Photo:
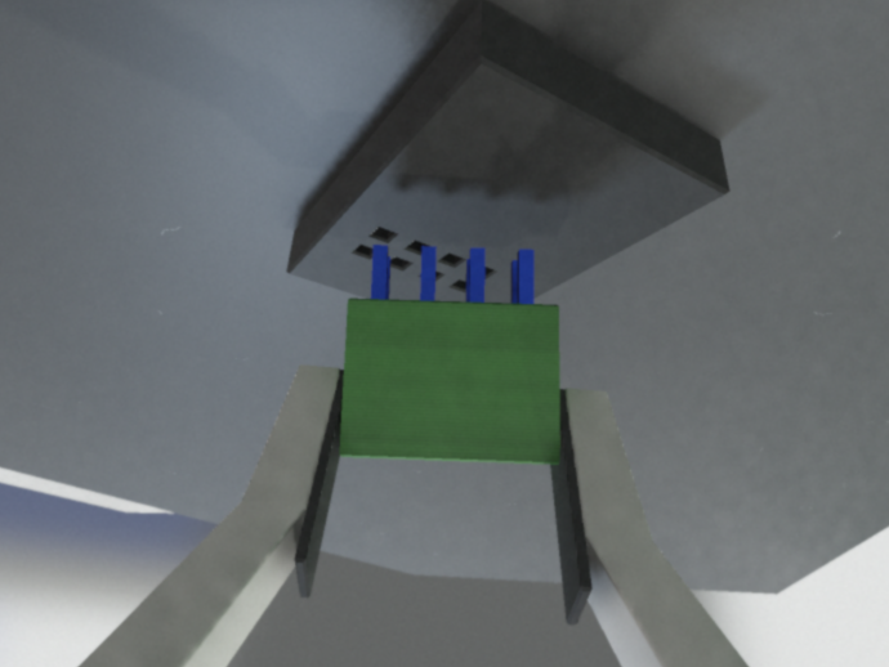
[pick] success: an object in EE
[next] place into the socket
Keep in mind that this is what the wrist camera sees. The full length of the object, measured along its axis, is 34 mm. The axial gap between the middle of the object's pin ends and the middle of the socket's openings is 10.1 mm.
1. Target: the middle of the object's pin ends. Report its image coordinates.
[452, 254]
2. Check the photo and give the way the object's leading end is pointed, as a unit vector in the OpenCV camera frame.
[0.03, -0.98, 0.18]
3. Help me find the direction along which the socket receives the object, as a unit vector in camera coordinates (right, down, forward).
[0.07, -0.88, 0.46]
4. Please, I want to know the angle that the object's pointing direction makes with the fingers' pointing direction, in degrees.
41 degrees
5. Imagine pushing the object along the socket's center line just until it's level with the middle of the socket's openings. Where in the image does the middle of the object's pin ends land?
[454, 206]
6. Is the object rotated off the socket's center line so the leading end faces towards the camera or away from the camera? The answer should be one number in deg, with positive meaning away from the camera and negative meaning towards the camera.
-17
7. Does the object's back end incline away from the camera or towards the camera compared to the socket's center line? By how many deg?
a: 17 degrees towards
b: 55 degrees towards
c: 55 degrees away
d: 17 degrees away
d
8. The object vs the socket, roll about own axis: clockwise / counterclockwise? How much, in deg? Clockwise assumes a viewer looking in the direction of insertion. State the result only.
counterclockwise, 30 degrees
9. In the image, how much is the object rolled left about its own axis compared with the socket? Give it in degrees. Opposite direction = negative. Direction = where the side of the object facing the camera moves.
30
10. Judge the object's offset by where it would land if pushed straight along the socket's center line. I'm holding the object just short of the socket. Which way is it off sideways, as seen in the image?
Right.
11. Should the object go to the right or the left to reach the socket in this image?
The left
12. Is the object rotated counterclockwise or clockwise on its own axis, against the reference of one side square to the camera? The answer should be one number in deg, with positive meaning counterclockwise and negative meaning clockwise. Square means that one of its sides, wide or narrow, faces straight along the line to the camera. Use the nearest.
-2
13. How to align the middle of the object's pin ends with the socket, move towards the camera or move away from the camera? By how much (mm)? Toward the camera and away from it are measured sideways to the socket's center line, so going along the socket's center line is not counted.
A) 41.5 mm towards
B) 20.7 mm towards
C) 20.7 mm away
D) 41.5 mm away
C
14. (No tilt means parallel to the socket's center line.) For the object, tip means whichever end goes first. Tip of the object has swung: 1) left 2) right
1
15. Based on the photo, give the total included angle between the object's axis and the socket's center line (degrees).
17 degrees
